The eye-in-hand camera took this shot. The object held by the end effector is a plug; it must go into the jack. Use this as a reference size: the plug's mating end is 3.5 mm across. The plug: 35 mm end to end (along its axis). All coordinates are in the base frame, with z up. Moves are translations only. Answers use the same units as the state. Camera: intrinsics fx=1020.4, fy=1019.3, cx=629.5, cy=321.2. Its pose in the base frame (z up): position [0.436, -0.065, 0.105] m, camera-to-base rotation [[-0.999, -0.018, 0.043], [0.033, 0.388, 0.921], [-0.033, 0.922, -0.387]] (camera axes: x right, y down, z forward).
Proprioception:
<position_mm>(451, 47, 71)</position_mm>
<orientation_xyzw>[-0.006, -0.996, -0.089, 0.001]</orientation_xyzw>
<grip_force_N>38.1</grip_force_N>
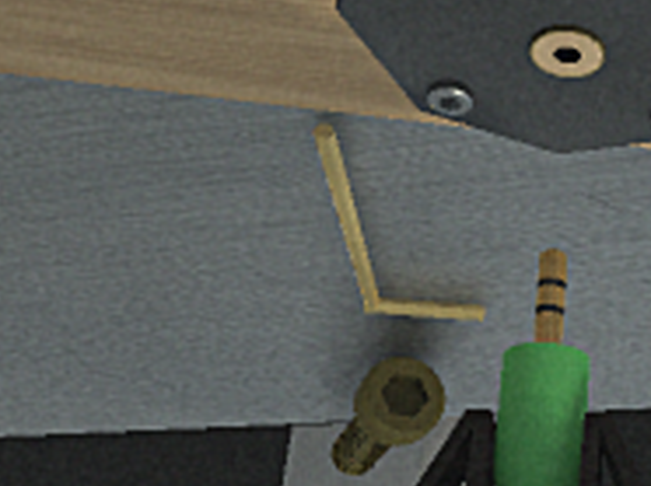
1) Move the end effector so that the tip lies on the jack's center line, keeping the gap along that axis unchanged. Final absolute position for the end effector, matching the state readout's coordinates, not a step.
(451, 47, 71)
